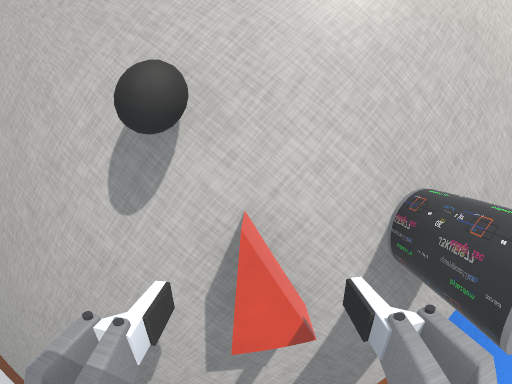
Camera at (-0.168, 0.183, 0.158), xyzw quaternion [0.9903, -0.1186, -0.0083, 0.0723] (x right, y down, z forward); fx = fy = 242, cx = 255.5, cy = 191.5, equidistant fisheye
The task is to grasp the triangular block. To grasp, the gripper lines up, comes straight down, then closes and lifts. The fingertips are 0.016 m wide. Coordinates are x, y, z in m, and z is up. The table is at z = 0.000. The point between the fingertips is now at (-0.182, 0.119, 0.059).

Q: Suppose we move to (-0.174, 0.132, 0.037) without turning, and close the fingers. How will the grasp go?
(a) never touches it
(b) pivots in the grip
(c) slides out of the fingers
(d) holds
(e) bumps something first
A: d
